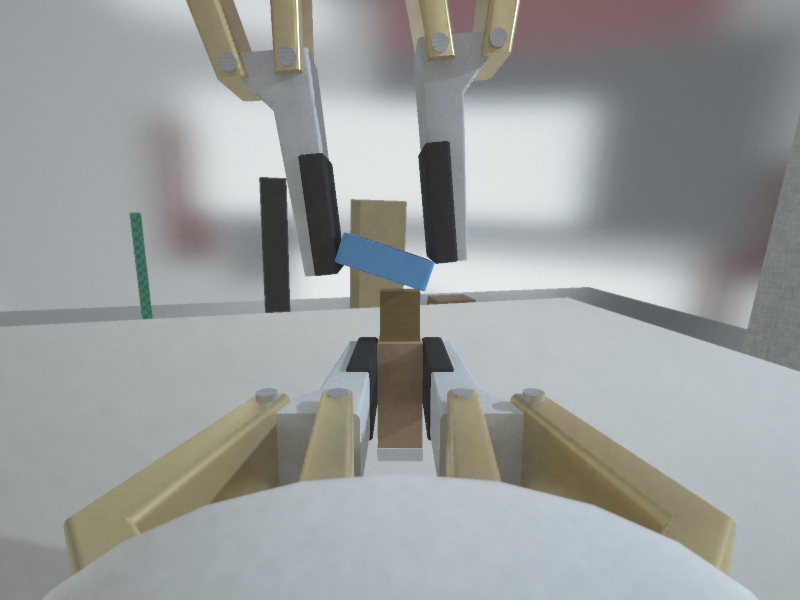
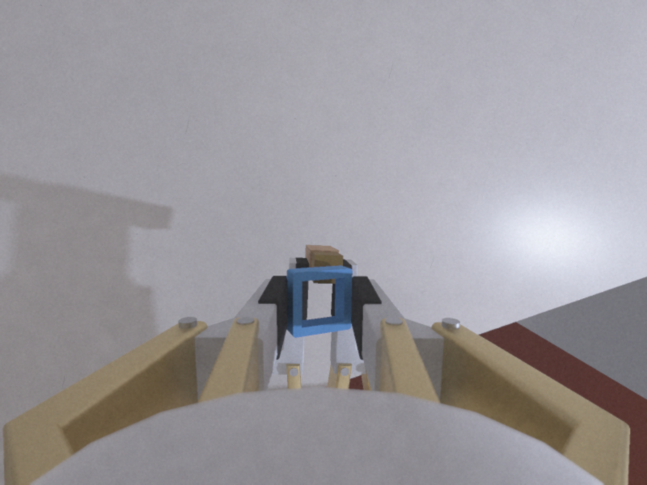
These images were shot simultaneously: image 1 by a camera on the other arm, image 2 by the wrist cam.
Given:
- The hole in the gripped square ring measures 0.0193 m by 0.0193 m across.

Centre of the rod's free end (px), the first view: x=400, y=289
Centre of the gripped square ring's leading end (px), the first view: x=380, y=273
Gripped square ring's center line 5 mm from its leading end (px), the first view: x=385, y=258
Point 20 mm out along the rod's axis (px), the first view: x=400, y=230
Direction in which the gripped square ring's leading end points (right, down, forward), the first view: [-0.32, 0.94, 0.13]
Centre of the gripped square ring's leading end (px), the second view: x=315, y=297
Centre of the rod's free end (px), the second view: x=328, y=269
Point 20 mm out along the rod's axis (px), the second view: x=334, y=276
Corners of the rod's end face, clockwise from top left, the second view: x=314, y=254, x=343, y=255, x=341, y=284, x=313, y=283
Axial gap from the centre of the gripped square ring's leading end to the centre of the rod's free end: 6.2 mm
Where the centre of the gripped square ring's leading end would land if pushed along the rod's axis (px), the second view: x=314, y=294
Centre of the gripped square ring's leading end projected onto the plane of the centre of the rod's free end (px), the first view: x=380, y=293

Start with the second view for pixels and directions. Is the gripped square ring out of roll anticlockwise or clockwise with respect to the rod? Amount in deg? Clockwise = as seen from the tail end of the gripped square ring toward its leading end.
Anticlockwise, 2°

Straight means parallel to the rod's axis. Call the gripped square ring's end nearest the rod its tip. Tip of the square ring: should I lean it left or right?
Right.

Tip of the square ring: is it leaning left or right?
Left.

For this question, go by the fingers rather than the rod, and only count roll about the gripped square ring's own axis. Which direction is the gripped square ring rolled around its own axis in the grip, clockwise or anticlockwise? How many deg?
0°

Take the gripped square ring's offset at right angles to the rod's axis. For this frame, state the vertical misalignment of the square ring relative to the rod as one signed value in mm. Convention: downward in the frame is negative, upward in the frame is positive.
-11.4 mm

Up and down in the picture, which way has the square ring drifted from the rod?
Down

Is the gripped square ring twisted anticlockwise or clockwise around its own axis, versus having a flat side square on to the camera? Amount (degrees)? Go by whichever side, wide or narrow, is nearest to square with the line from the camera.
Anticlockwise, 34°

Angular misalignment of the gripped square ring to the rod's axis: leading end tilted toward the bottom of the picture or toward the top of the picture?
Up

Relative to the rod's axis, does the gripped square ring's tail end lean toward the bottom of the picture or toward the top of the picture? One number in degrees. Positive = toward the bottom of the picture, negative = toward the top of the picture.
+2

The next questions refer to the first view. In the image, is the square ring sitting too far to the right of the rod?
No

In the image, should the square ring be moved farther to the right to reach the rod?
Yes

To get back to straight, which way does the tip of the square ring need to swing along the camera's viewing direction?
Toward the camera

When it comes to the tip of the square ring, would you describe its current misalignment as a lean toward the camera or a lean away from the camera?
Away
